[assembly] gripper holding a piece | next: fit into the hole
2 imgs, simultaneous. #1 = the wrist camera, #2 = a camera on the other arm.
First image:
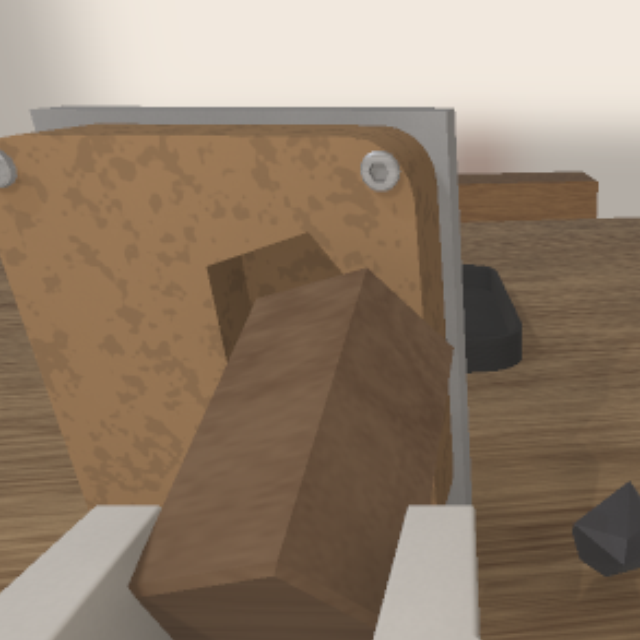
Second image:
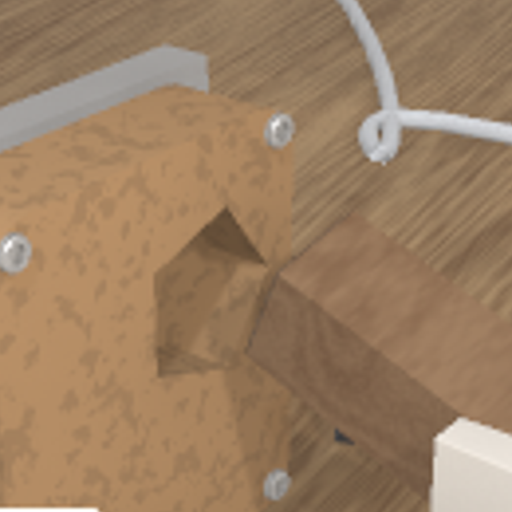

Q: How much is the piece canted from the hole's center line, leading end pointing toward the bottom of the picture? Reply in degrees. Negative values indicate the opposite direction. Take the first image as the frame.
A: -21

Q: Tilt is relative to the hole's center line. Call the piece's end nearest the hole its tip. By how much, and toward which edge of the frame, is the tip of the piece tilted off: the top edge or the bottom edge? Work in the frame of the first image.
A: 21° toward the top edge
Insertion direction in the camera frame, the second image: [-0.70, -0.30, 0.65]
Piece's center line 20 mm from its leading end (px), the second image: (383, 346)
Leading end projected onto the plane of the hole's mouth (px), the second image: (259, 269)
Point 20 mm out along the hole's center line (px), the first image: (252, 360)
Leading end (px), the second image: (304, 285)
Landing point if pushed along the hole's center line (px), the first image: (371, 322)
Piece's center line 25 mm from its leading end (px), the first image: (324, 447)
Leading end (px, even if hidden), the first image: (355, 342)

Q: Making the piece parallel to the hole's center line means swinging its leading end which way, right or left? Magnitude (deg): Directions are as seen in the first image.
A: 1° right
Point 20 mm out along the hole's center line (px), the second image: (290, 329)
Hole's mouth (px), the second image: (207, 299)

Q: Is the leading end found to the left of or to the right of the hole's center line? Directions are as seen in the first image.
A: Right

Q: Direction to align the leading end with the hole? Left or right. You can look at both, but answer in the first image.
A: Left
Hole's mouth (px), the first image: (292, 322)

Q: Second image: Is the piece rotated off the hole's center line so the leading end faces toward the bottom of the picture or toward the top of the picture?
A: Up

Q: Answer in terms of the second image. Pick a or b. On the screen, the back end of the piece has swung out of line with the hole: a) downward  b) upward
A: a
